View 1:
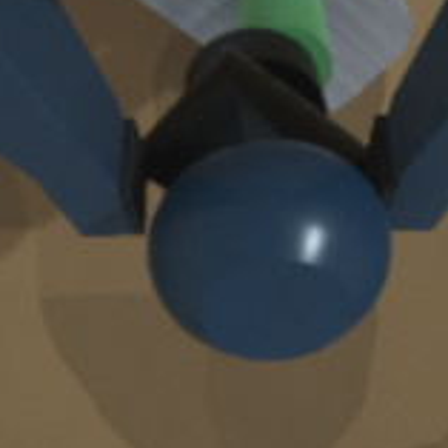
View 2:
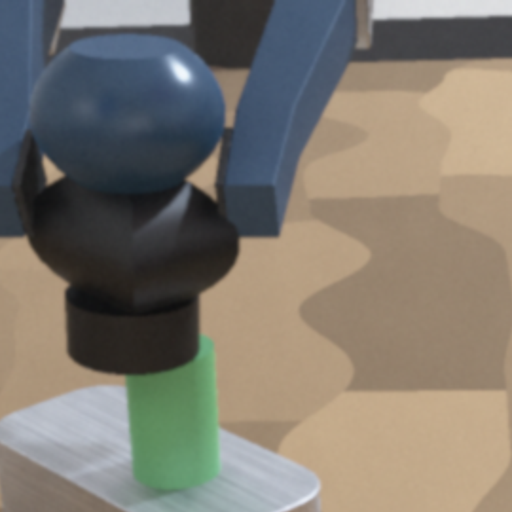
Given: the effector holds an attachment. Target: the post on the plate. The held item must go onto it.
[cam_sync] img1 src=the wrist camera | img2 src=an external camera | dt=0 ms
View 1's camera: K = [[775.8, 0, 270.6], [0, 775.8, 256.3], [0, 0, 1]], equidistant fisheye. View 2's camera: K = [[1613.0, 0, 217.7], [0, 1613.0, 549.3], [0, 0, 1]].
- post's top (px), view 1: [284, 68]
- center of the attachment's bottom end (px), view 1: [252, 87]
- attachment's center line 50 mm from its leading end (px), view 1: [272, 277]
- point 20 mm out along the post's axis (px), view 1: [289, 129]
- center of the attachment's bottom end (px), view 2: [133, 349]
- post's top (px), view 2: [168, 347]
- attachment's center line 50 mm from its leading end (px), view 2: [127, 85]
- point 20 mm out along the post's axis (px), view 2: [161, 247]
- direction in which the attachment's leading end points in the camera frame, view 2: [0.00, 0.87, 0.49]
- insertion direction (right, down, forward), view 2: [0.05, 0.87, 0.49]
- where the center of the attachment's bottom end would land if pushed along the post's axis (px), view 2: [133, 353]
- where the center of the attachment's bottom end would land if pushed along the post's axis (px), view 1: [252, 85]
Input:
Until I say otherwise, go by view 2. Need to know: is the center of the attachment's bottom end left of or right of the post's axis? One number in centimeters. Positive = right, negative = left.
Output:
-0.7
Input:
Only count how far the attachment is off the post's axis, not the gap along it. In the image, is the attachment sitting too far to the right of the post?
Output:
No
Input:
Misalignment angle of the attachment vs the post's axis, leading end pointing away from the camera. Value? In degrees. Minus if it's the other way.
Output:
0
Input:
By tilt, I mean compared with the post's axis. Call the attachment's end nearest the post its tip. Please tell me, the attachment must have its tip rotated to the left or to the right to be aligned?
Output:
To the right.
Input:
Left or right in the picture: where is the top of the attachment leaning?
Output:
Right
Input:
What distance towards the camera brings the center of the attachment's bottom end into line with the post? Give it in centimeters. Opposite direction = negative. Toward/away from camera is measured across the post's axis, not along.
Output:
-0.2
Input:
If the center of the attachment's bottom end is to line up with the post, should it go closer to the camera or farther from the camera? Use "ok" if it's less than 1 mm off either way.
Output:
farther
